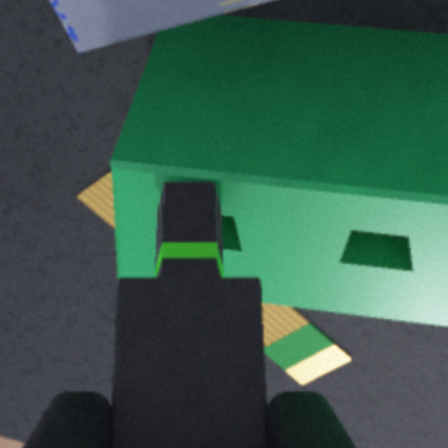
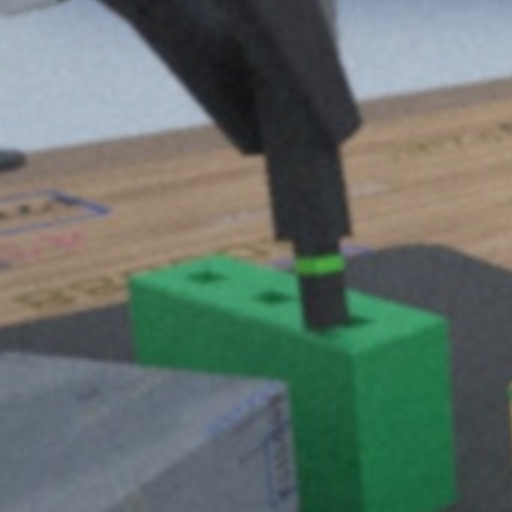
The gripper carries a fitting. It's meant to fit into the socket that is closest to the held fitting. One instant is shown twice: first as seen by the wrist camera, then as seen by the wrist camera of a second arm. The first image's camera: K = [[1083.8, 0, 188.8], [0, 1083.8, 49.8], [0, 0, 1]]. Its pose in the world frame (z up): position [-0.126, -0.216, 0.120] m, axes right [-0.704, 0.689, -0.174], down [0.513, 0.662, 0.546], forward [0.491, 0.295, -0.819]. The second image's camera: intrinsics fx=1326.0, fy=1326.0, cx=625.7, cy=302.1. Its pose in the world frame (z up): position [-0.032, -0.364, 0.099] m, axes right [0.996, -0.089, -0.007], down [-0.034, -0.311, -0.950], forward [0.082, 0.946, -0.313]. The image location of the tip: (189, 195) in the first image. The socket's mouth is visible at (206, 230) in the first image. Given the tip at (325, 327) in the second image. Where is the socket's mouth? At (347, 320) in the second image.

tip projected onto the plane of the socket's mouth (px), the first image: (190, 190)
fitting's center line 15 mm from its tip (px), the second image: (312, 229)
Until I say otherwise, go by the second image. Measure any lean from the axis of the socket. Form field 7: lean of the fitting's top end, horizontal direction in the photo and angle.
Left, 3.1°
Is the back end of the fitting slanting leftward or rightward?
It slants leftward.
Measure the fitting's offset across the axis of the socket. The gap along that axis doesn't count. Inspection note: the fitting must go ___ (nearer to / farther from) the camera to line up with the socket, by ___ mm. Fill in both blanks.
Farther from, 4.9 mm
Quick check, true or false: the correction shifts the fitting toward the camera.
False
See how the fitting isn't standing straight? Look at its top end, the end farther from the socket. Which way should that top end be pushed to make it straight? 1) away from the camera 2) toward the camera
2
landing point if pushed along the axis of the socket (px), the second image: (326, 332)
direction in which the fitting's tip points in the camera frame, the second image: [0.10, 0.98, 0.15]
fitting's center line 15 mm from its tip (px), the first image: (189, 305)
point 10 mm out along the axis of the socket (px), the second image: (343, 259)
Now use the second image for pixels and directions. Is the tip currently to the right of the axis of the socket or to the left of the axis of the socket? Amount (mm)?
left, 3.4 mm
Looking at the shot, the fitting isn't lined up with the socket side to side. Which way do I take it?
Right
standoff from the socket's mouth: 0.8 mm
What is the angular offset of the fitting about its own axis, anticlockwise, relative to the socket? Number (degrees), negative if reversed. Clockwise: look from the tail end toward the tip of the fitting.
-0.8
